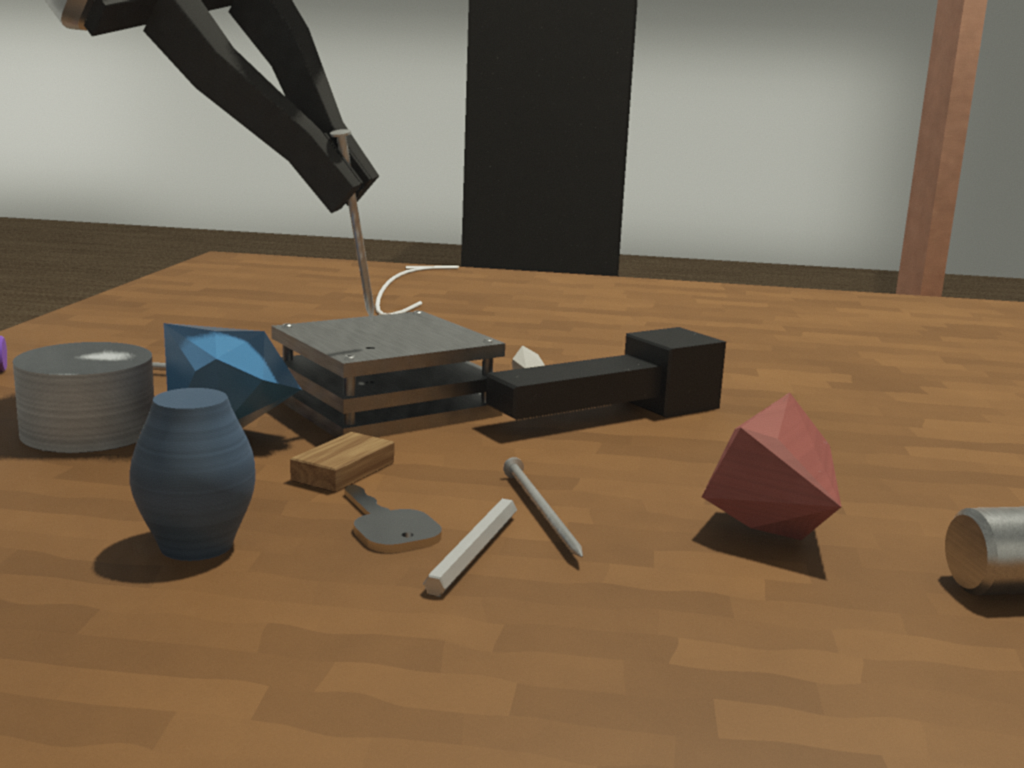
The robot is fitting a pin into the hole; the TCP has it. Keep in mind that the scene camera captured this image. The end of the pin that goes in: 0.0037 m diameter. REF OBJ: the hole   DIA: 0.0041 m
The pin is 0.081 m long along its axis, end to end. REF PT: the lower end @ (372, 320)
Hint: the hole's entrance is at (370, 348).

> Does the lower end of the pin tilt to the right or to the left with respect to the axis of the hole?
right
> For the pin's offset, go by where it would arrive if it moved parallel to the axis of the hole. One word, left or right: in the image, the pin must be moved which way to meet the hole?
left
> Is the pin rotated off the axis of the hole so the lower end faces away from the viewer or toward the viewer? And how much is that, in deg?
away, 9.9 degrees
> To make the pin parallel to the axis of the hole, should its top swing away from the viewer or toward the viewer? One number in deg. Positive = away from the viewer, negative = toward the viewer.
9.9
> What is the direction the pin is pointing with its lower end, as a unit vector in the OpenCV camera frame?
[0.10, 0.89, 0.45]
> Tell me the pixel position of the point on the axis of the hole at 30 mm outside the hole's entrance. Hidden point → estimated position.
(370, 279)
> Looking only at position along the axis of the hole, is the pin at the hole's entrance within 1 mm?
no
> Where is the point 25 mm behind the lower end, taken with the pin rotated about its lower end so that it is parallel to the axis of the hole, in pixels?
(372, 262)
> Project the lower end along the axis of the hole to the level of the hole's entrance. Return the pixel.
(371, 348)
